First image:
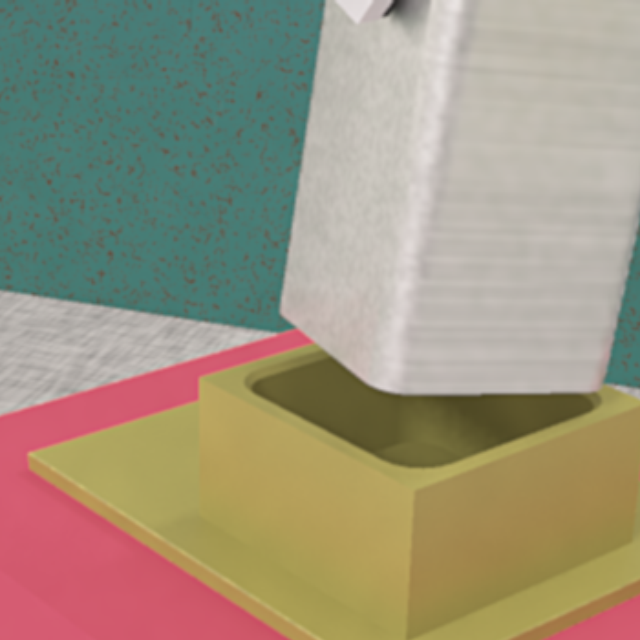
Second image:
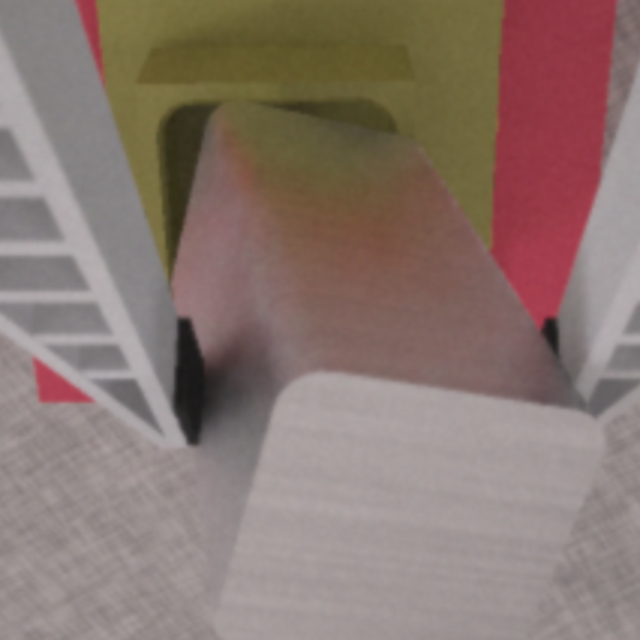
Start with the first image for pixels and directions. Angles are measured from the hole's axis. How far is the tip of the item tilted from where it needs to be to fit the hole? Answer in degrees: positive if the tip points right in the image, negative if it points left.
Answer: -7°
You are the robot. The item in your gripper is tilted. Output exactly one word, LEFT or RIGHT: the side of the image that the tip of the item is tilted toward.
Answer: LEFT
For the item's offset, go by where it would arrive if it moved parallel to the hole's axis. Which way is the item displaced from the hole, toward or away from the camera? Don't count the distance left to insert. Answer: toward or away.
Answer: away
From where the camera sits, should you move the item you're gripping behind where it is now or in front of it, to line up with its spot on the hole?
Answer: In front
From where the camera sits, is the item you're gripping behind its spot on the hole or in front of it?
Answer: Behind
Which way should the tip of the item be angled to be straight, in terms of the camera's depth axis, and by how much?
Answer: Away from the camera, 5°
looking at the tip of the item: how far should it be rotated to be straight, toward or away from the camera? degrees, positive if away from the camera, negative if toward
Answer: +5°
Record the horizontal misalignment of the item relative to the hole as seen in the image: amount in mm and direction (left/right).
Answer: 1.9 mm right
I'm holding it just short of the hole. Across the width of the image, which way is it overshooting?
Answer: To the right.
